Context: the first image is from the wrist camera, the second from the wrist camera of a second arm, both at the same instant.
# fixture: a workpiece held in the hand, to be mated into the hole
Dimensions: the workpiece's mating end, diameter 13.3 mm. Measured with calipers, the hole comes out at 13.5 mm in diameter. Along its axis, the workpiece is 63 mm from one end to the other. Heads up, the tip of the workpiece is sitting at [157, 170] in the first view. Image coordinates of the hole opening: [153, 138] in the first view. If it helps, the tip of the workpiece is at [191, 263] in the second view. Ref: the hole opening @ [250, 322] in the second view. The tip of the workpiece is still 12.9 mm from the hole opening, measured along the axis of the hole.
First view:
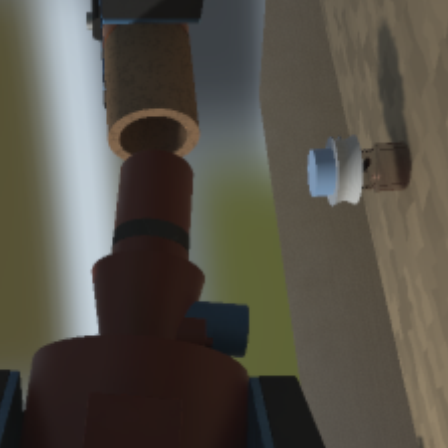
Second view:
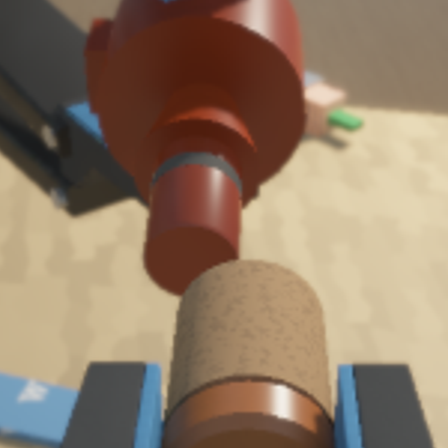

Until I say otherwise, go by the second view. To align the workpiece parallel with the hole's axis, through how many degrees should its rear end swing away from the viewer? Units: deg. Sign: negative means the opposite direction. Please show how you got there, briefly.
Tip at [191, 263]
50 mm back along its center line: [204, 79]
If it were straight, that would be at [207, 115]
The difference has a component of 36.5 px toward the viewer
At about 5.43 px/mm, that's 36.5 / 5.43 = 6.7 mm
Its rear end leans asin(6.7 / 50) = 8° that way, so its tip points away from the viewer
So: 8
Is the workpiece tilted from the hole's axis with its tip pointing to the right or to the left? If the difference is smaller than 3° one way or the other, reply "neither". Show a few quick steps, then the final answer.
Tip at [191, 263]
50 mm back along its center line: [204, 79]
If it were straight, that would be at [207, 115]
The difference has a component of 4.3 px to the left
At about 5.77 px/mm, that's 4.3 / 5.77 = 0.7 mm
Its rear end leans asin(0.7 / 50) = 1° that way, so its tip points to the right
So: neither
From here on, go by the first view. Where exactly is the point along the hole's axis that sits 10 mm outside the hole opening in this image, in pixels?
[156, 181]
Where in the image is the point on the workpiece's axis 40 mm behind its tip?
[139, 382]
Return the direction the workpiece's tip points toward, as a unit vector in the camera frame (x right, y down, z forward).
[0.07, -0.92, 0.38]
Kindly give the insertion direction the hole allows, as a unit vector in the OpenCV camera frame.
[-0.06, -0.93, 0.37]
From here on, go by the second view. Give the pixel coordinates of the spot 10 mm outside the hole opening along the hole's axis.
[250, 279]
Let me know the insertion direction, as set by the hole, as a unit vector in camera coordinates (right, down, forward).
[0.01, 0.55, -0.84]
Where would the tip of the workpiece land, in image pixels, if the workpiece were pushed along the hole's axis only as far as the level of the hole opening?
[185, 318]
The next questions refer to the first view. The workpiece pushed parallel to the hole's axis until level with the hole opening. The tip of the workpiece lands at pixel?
[152, 112]
